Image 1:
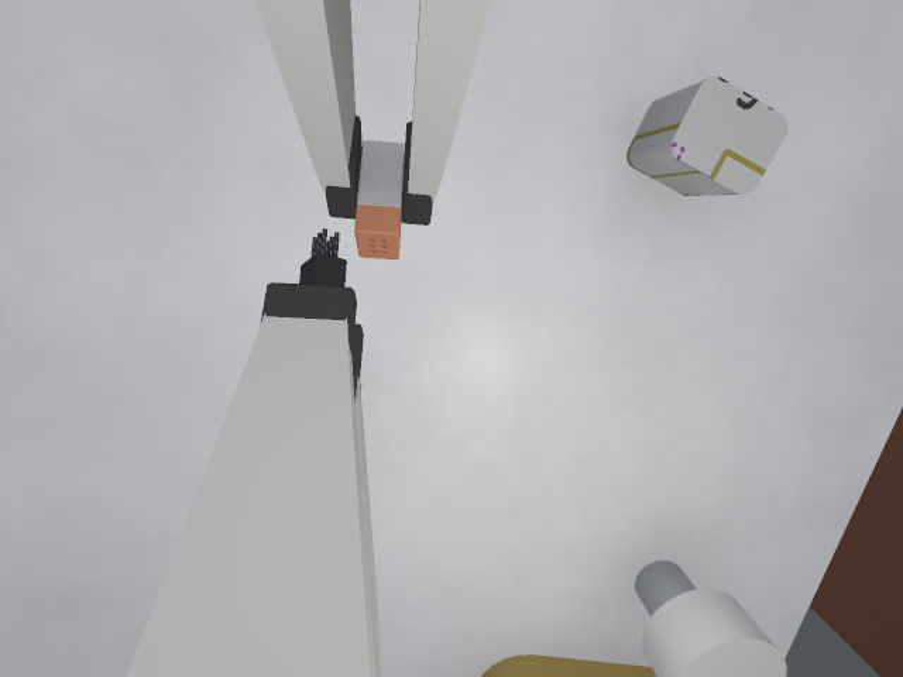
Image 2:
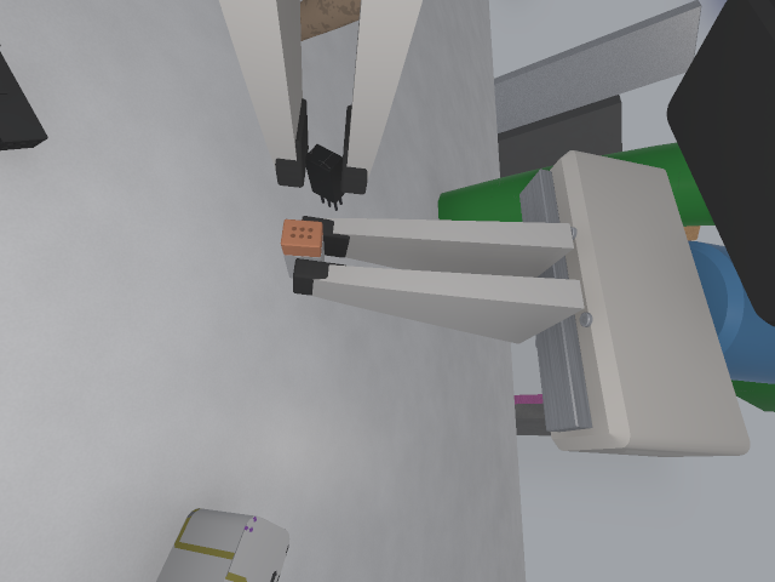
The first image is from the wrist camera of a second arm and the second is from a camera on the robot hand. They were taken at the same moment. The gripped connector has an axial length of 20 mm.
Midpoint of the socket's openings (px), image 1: (377, 246)
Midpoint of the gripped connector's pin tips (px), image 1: (326, 235)
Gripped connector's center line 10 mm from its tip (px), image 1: (321, 282)
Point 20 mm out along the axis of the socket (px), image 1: (371, 330)
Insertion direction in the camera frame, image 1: [0.02, -0.95, 0.31]
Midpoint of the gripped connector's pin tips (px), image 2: (332, 203)
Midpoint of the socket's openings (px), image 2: (301, 232)
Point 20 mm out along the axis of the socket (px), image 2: (295, 191)
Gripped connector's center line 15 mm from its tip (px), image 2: (325, 170)
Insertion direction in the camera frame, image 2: [-0.11, 0.40, 0.91]
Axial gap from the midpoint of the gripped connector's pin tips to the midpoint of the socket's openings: 3 mm
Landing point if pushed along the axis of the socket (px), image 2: (332, 208)
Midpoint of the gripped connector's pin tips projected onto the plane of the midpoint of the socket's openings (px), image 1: (327, 222)
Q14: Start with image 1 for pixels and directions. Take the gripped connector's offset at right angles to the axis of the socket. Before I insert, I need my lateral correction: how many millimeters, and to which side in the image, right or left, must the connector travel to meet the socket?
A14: 11 mm, right
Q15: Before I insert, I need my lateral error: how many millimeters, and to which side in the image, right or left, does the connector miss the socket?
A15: 11 mm, left
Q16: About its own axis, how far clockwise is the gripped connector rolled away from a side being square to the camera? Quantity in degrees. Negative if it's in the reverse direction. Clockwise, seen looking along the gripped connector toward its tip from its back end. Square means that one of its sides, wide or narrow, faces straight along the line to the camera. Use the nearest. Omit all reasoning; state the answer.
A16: 20.4
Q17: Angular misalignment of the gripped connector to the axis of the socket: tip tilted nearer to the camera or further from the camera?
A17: Nearer
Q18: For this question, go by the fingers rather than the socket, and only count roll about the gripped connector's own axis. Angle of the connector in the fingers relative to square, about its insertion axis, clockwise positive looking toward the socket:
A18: +31.5°
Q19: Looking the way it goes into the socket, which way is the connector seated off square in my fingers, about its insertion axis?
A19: Clockwise
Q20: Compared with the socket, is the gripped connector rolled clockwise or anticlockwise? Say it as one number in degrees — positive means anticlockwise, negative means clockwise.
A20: -31.5
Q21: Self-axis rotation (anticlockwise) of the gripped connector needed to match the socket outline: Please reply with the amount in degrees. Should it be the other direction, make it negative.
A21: 31.5
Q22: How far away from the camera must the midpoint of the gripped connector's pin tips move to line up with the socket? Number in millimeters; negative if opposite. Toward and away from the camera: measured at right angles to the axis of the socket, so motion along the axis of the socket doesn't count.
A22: 7
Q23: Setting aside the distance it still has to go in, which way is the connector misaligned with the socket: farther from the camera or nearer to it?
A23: Nearer
